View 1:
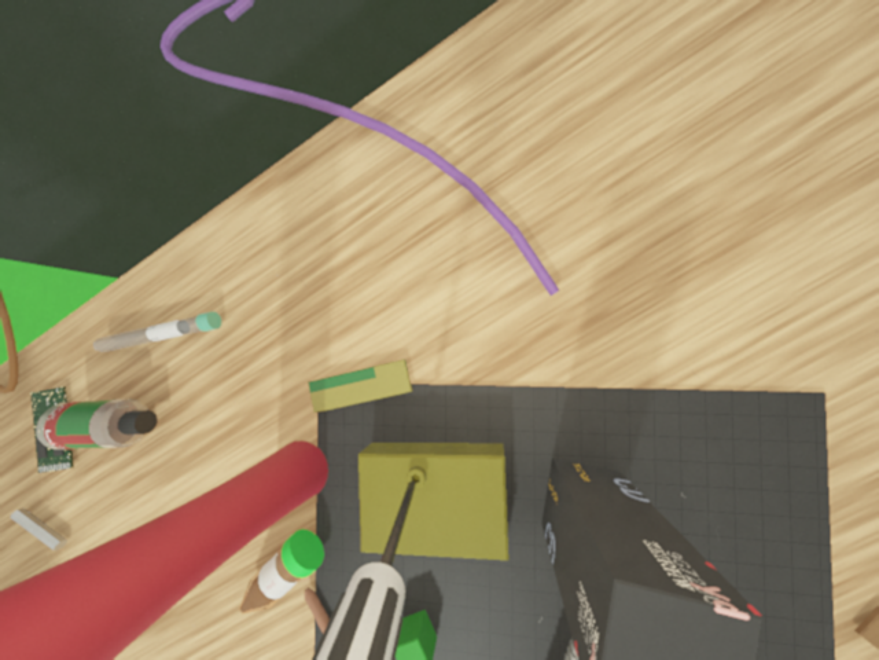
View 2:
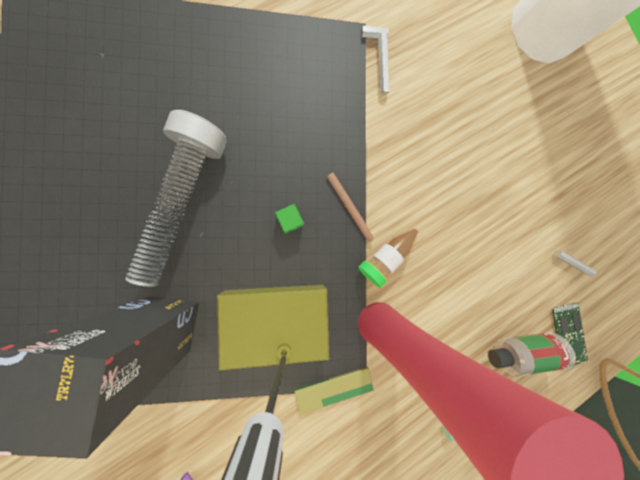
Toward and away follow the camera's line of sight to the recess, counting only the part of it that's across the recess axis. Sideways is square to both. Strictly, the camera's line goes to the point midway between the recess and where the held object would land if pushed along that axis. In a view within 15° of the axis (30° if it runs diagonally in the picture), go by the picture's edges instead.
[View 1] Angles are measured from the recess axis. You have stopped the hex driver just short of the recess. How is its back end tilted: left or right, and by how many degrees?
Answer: Right, 5°
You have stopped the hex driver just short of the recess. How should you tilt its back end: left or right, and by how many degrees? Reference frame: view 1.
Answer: Left, 5°
